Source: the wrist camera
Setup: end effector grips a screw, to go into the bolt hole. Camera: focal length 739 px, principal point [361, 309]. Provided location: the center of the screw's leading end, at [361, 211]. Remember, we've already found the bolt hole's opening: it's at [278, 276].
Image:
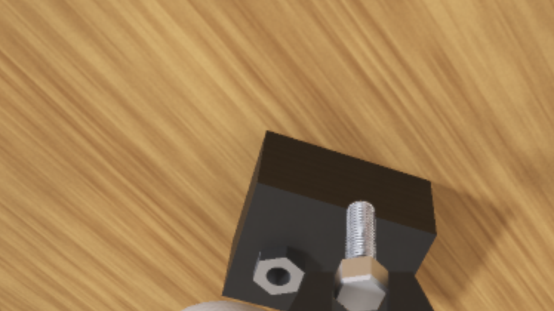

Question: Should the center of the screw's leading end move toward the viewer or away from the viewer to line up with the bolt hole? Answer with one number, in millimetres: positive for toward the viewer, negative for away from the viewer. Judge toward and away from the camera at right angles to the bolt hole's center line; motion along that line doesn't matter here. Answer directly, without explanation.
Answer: -33
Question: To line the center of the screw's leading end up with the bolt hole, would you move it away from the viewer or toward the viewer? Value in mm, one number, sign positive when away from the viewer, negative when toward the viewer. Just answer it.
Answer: 33
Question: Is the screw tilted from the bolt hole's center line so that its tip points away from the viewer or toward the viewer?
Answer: Toward
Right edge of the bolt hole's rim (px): [290, 277]
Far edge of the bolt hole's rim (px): [278, 285]
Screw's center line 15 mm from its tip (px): [361, 259]
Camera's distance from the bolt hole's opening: 18.9 cm
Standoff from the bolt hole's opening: 15 mm
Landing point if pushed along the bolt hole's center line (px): [361, 172]
